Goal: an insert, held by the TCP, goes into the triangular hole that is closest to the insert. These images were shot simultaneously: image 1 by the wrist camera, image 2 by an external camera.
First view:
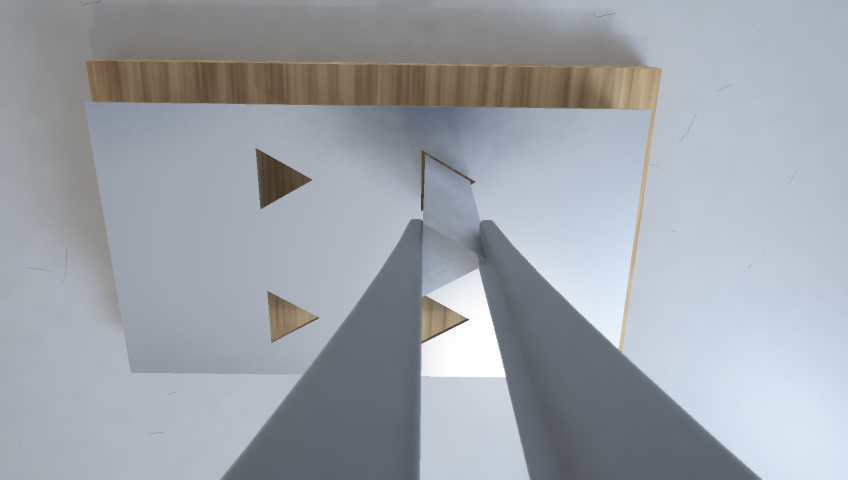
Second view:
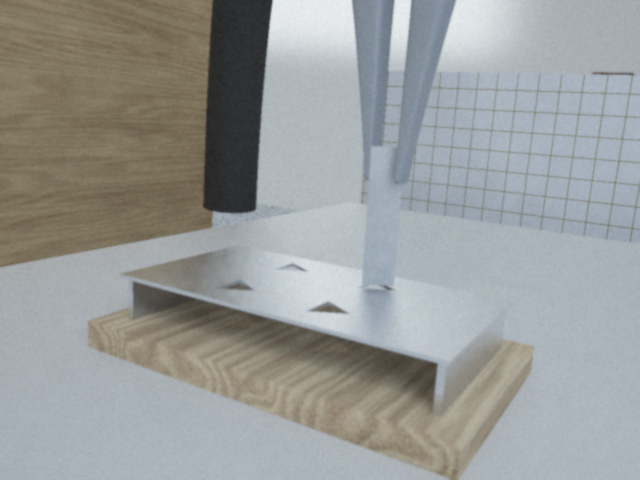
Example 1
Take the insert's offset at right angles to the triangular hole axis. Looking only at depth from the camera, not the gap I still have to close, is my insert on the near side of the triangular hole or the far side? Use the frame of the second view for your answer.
It's on the far side.
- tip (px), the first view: (439, 180)
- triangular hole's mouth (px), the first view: (439, 181)
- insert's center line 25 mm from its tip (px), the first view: (441, 204)
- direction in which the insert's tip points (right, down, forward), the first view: [0.01, -0.33, 0.94]
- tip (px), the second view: (376, 282)
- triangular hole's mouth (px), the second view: (376, 285)
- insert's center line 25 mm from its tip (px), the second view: (380, 230)
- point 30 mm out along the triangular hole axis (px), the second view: (381, 222)
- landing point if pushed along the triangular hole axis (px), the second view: (376, 285)
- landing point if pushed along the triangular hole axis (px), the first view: (439, 179)

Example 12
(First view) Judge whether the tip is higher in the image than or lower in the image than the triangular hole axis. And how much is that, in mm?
1 mm higher

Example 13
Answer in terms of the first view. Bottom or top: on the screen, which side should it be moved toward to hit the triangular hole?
bottom
